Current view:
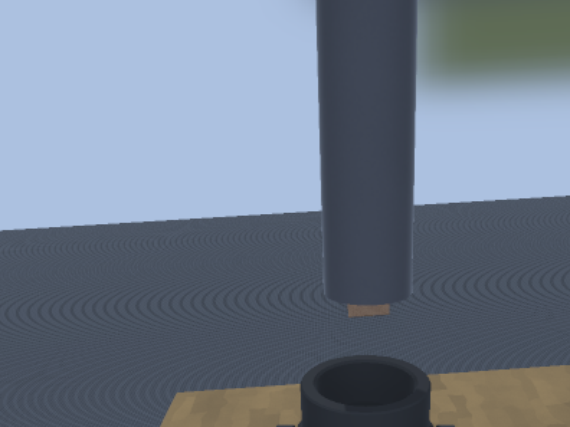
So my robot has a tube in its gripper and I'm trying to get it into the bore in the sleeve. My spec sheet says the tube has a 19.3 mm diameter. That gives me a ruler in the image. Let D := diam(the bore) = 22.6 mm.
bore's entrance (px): (365, 381)
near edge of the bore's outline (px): (365, 405)
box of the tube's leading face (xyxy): [323, 279, 412, 305]
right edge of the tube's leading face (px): (411, 291)
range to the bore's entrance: 14.4 cm
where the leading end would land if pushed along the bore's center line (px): (367, 377)
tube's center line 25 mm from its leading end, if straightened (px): (368, 175)
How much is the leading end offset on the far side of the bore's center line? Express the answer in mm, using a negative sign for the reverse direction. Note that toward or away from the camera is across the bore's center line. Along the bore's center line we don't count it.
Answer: 1.7
